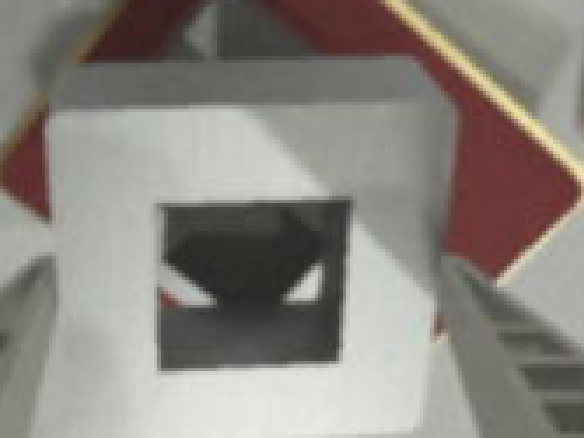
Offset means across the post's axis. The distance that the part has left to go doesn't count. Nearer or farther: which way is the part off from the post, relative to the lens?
Nearer

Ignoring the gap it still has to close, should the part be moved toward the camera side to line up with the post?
No

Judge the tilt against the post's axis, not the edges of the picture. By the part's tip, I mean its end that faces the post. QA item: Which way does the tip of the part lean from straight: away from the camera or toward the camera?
The tip leans 4° toward the camera.

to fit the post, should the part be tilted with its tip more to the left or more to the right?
right

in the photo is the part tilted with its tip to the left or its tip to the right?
left

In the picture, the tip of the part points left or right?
left

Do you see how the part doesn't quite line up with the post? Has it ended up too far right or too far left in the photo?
It's ended up too far left.
